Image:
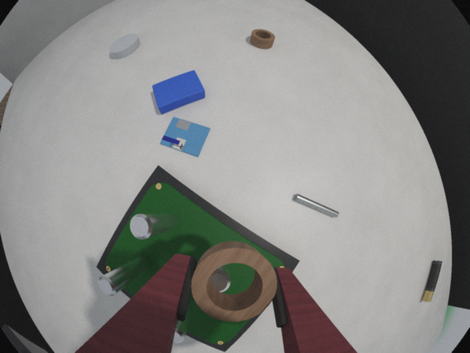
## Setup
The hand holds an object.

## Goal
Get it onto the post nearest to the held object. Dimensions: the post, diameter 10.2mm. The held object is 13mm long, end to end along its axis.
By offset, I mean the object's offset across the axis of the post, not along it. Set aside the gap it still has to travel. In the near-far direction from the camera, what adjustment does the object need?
Move it farther from the camera.

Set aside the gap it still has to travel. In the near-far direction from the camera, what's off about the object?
It's too near the camera.

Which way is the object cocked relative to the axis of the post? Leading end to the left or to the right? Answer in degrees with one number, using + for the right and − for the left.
0

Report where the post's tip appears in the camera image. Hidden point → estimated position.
(217, 282)

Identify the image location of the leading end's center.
(231, 274)

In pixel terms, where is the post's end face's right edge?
(227, 282)

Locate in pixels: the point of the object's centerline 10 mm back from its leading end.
(234, 285)

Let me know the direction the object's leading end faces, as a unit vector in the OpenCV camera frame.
[-0.09, 0.20, 0.97]

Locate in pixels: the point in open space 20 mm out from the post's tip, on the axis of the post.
(217, 309)

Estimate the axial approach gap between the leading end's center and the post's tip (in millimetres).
0.1 mm

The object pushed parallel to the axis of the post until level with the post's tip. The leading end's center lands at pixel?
(231, 274)

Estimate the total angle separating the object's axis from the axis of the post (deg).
0°
